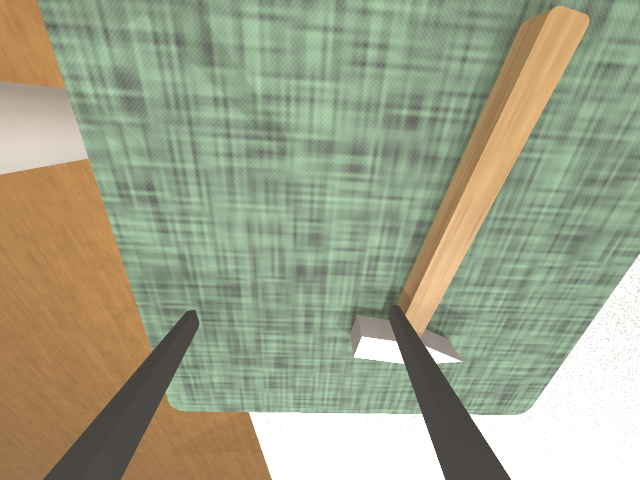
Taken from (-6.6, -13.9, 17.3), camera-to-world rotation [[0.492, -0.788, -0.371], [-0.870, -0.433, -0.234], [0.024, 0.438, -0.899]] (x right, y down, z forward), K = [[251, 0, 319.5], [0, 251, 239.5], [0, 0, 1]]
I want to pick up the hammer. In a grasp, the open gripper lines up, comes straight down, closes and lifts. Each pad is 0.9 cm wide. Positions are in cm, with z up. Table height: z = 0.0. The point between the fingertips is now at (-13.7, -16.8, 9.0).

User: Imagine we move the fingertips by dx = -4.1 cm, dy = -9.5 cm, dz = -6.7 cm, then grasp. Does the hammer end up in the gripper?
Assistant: No

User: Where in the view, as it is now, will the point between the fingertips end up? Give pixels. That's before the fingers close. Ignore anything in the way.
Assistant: (380, 333)

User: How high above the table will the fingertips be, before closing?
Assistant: 2.3 cm
